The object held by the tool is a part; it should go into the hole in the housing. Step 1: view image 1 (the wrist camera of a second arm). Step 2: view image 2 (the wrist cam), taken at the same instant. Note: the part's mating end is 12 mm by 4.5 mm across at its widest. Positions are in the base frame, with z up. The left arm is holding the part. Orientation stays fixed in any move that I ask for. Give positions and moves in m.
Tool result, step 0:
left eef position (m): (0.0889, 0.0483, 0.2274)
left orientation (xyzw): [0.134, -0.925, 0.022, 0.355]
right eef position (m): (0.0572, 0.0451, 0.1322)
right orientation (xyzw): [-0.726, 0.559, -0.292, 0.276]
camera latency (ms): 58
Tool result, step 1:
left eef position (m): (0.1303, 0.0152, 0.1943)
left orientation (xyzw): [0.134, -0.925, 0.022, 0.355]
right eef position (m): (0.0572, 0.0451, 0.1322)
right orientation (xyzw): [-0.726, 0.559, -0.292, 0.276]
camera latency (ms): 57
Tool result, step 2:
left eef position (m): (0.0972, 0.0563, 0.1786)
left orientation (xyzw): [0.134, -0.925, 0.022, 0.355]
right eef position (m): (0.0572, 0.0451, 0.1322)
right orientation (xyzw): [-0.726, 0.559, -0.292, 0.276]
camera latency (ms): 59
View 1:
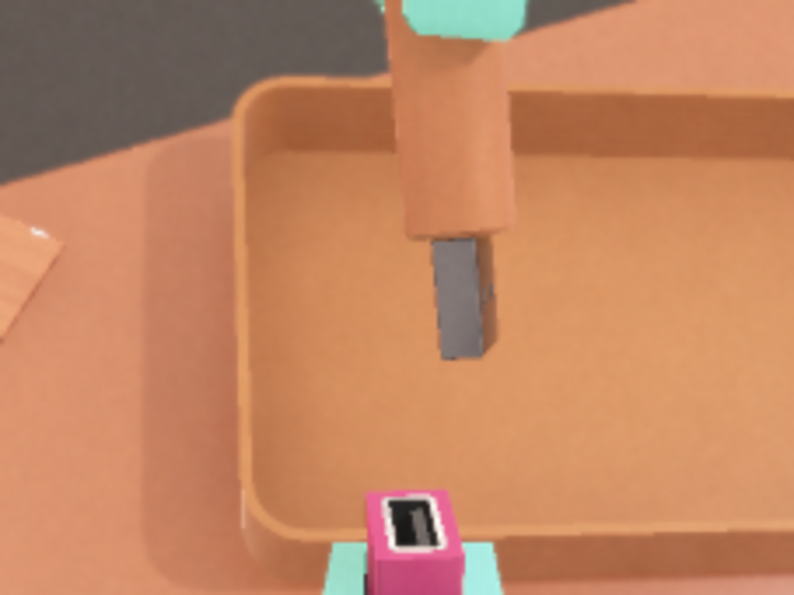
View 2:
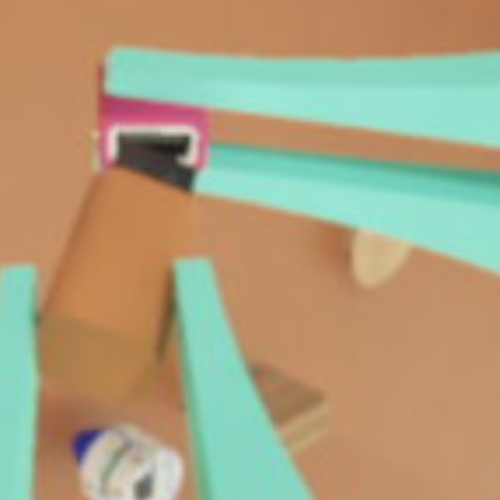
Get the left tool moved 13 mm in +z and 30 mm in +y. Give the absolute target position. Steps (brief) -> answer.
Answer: Now at (0.0972, 0.0563, 0.1786)
Move by (0.0000, 0.0300, 0.0130)
x: 0.0972 + 0.0000 = 0.0972
y: 0.0563 + 0.0300 = 0.0863
z: 0.1786 + 0.0130 = 0.1916
=> (0.0972, 0.0863, 0.1916)
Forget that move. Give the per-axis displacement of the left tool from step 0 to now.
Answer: (0.0083, 0.0080, -0.0488)
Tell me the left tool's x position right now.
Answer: 0.0972 m
